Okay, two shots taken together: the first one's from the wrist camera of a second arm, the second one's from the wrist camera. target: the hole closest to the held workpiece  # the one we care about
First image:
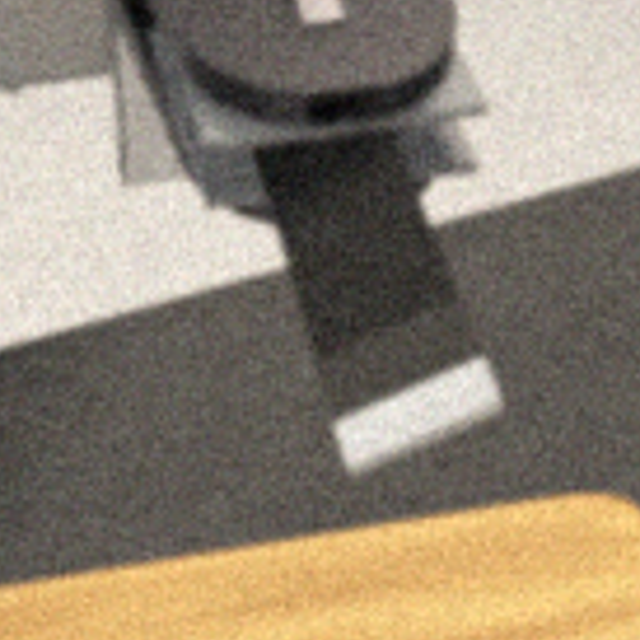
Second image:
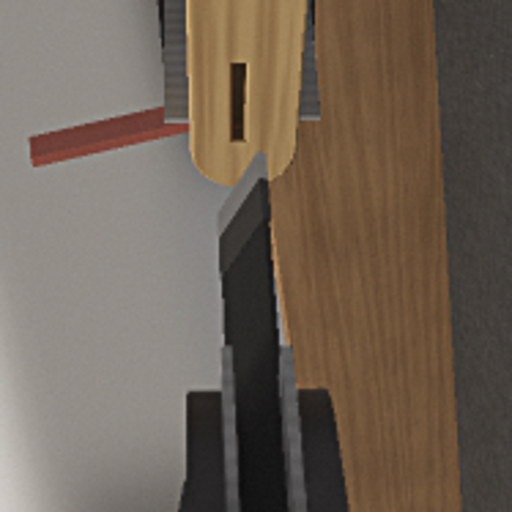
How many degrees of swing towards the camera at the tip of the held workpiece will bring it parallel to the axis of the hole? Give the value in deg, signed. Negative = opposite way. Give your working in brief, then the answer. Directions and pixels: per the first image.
Tip at (425, 438)
30 mm back along its center line: (326, 156)
If it were straight, that would be at (312, 157)
The difference has a component of 4.7 px farther from the camera
At about 10.59 px/mm, that's 4.7 / 10.59 = 0.4 mm
Its tail end leans asin(0.4 / 30) = 1° that way, so its tip points closer to the camera
=> -1

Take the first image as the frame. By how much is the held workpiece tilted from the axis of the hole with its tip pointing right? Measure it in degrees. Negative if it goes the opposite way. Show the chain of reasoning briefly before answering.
Tip at (425, 438)
30 mm back along its center line: (326, 156)
If it were straight, that would be at (312, 157)
The difference has a component of 14.1 px right
At about 13.51 px/mm, that's 14.1 / 13.51 = 1.0 mm
Its tail end leans asin(1.0 / 30) = 2° that way, so its tip points left
=> -2

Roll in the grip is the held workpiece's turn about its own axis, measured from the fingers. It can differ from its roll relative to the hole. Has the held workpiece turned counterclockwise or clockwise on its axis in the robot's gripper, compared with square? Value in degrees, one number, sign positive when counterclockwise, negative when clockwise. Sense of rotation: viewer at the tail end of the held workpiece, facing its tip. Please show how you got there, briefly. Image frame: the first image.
Across its tip, its midline runs from (350, 471) to (502, 404)
Square in the fingers, that would run from (344, 448) to (505, 428)
So it's rolled about 24° clockwise
=> -24

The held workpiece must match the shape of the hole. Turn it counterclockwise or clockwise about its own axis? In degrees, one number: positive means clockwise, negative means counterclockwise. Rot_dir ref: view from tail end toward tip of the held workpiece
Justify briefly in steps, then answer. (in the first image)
Across its tip, its midline runs from (350, 471) to (502, 404)
Matched to the hole, that would run from (344, 448) to (505, 428)
So it's rolled about 24° clockwise
=> -24

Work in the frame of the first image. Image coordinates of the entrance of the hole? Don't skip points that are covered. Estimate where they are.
(439, 578)

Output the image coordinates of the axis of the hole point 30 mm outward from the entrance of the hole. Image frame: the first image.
(317, 258)

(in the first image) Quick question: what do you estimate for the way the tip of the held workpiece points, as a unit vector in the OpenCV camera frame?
[0.17, 0.76, -0.63]

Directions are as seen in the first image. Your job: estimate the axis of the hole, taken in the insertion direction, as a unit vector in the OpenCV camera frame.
[0.21, 0.75, -0.62]

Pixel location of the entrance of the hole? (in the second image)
(239, 104)

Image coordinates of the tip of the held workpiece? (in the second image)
(241, 184)

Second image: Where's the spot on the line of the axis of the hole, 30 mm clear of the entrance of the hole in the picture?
(251, 297)

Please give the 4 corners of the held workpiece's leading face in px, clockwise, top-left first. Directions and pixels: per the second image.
(257, 151), (266, 153), (225, 216), (217, 213)

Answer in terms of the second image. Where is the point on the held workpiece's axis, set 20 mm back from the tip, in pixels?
(249, 326)

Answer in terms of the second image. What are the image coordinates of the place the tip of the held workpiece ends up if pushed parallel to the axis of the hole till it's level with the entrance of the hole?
(237, 120)

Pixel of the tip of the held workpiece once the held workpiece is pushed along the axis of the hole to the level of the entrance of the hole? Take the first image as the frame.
(478, 569)

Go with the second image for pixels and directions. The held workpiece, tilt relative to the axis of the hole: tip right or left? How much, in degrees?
0°
